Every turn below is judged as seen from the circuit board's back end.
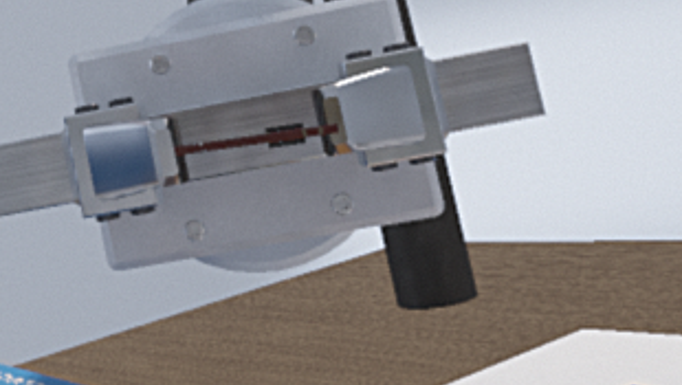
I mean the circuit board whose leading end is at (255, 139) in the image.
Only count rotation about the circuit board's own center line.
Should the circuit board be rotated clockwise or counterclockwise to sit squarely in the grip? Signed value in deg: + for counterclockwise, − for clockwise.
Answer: -2.6
